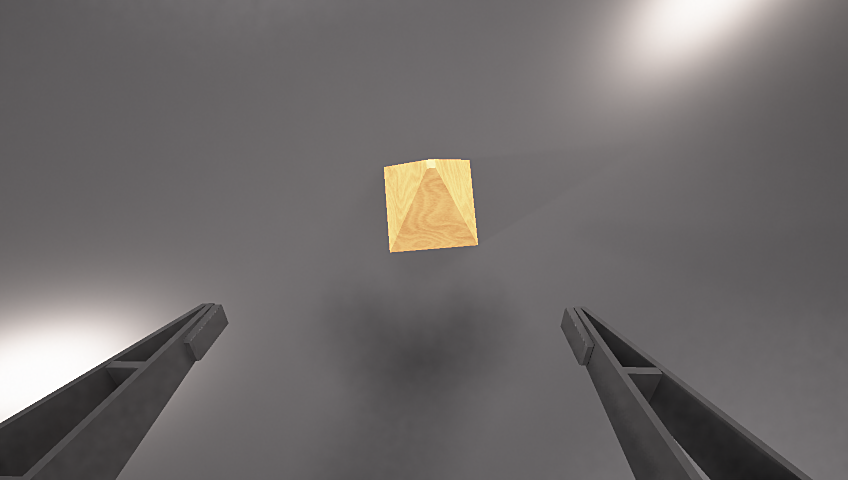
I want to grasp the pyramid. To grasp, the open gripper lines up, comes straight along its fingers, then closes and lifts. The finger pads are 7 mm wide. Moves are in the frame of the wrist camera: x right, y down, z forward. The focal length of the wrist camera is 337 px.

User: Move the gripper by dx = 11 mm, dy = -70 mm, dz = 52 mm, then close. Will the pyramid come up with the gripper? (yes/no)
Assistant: no
